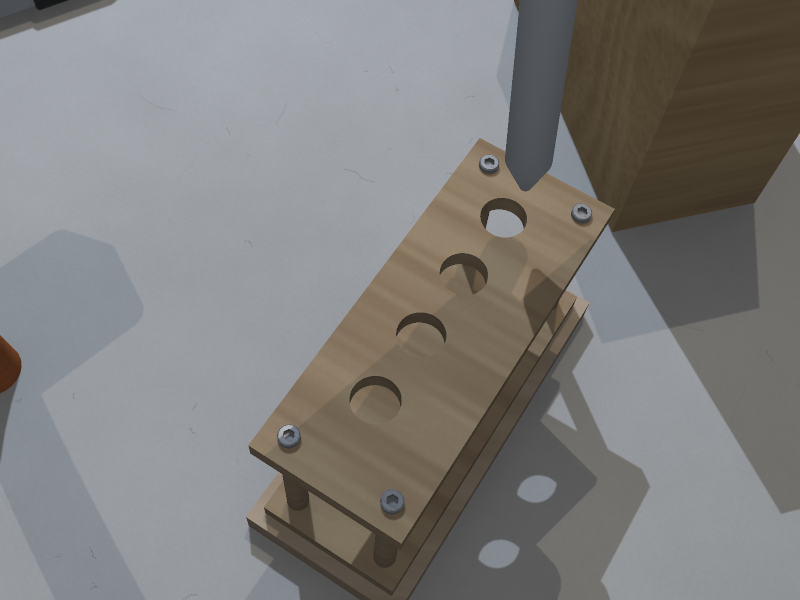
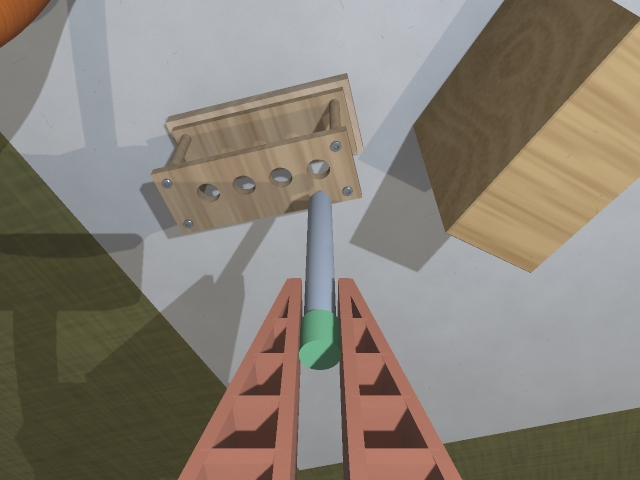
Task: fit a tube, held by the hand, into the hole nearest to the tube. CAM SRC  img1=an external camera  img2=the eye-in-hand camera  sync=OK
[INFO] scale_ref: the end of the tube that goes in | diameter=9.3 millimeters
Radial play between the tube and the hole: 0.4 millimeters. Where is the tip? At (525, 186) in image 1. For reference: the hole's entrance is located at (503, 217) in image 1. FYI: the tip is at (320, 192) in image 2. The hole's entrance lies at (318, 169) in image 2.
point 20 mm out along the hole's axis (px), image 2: (318, 196)
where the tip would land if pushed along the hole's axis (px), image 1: (515, 223)
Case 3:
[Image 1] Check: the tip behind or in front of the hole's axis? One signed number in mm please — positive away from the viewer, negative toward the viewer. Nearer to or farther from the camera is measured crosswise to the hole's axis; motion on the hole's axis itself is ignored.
-0.7
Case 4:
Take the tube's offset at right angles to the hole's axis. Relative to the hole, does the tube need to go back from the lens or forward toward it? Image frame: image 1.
Back from the lens, 0.7 mm.
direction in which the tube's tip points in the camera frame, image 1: [0.03, 0.54, 0.84]
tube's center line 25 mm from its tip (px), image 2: (320, 224)
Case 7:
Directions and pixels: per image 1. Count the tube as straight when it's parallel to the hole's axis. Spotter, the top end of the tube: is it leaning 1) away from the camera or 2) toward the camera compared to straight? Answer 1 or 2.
1
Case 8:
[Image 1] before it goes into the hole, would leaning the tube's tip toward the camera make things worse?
yes
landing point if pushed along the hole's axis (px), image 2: (320, 174)
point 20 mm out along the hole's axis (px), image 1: (517, 162)
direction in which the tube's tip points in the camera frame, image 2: [0.00, -0.55, 0.83]
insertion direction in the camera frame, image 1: [-0.05, 0.47, 0.88]
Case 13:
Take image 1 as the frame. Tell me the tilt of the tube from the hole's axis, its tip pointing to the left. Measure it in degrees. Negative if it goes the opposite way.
-5.3
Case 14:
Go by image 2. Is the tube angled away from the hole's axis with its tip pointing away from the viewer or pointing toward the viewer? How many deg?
6.3° away
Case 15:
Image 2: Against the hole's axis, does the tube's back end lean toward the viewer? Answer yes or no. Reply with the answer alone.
yes
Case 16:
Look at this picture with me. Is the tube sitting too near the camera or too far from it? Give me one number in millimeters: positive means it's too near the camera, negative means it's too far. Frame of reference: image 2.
-2.7 mm
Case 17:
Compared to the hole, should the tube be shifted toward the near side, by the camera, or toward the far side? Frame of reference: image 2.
Toward the near side, 2.7 mm.
